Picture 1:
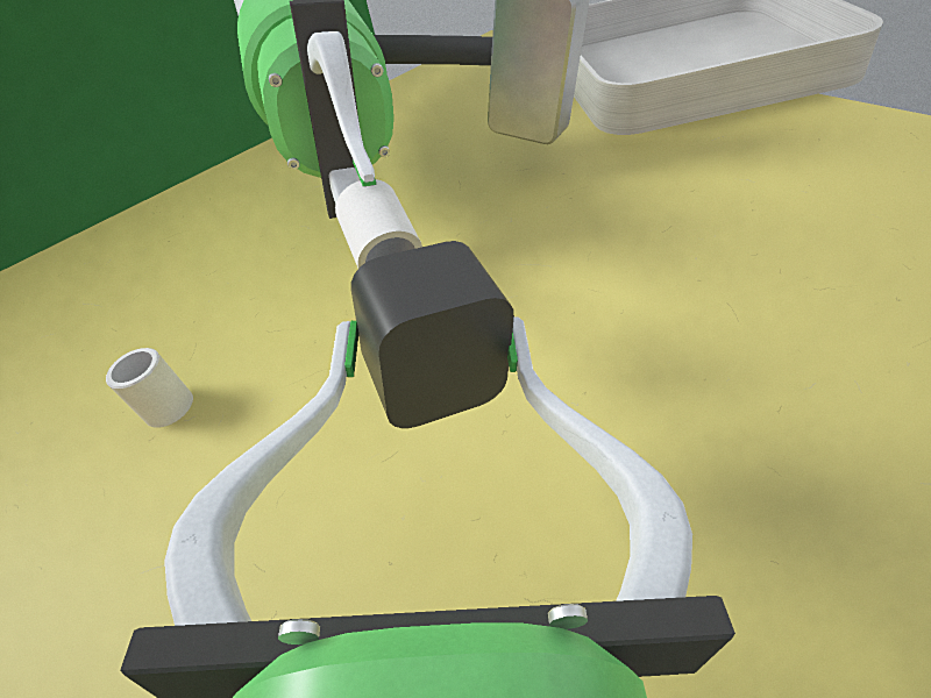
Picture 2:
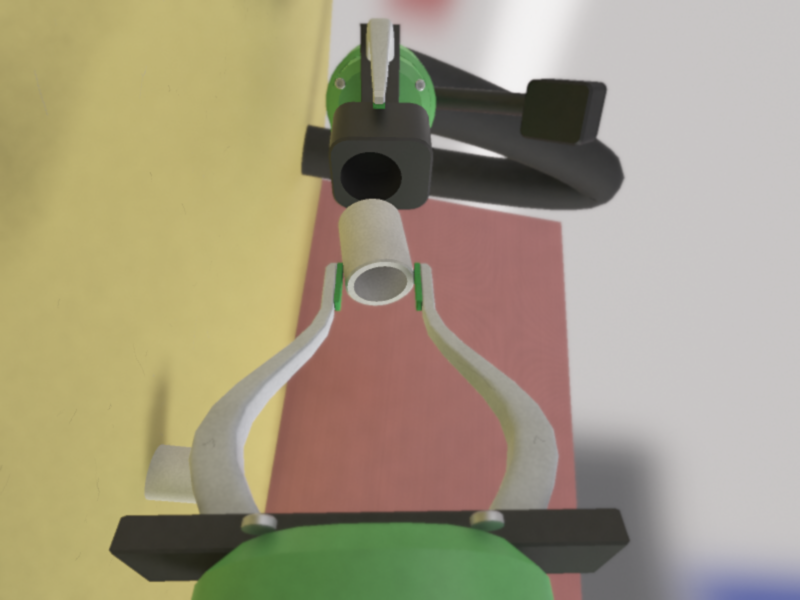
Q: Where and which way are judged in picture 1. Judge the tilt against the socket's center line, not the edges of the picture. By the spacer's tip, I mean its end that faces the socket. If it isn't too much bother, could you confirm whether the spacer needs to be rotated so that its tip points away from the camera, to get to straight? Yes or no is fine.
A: No

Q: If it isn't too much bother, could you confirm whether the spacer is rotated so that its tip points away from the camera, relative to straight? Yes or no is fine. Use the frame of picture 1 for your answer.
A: Yes

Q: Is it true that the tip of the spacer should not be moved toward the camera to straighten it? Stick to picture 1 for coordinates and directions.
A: No

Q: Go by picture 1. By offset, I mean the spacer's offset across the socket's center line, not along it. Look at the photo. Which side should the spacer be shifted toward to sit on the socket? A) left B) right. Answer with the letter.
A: A
